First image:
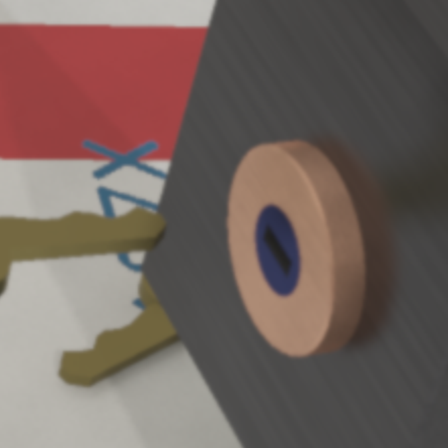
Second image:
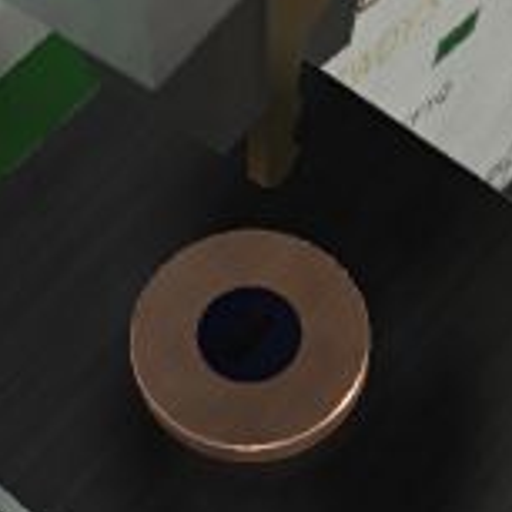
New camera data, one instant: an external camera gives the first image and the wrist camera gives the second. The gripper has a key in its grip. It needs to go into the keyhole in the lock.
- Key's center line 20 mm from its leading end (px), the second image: (276, 80)
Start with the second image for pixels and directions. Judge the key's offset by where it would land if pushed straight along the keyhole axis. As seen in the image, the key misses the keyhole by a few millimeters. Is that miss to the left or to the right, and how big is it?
To the right, 5.1 mm
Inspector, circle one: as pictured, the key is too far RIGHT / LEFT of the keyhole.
Right
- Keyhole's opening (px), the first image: (277, 250)
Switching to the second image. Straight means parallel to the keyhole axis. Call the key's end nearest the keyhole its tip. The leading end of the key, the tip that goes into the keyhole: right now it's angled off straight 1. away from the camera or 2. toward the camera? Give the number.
2
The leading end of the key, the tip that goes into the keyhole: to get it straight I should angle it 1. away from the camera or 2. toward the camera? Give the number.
1
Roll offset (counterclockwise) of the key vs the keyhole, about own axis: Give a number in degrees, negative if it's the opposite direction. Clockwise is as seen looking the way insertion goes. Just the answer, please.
+5
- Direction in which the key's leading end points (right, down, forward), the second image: [0.00, 0.44, 0.90]
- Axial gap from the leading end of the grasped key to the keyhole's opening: 9.4 mm
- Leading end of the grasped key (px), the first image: (162, 226)
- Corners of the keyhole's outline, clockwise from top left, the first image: (267, 222), (292, 262), (287, 278), (262, 238)
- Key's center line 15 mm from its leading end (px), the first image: (71, 233)
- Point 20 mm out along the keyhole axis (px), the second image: (241, 266)
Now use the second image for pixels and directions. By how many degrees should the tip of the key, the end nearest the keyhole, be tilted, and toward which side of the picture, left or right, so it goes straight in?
2° to the right
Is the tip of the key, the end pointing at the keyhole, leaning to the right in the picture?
No
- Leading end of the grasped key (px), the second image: (275, 174)
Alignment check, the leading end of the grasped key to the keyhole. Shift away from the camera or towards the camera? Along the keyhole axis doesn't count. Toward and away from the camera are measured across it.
Towards
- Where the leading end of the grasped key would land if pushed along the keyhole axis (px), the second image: (277, 209)
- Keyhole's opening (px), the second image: (249, 334)
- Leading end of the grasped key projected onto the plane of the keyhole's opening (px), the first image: (217, 219)
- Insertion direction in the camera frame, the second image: [0.04, 0.41, 0.91]
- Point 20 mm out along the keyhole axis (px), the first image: (155, 266)
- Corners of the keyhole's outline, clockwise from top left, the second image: (260, 304), (280, 318), (237, 364), (218, 349)
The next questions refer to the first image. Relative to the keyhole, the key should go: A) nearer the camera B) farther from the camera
A
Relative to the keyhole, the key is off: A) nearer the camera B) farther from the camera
B
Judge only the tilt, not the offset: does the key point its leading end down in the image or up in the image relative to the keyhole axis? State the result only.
Down
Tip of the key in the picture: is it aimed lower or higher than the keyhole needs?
lower
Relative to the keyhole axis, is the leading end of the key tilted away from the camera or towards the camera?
Towards
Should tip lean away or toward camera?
away
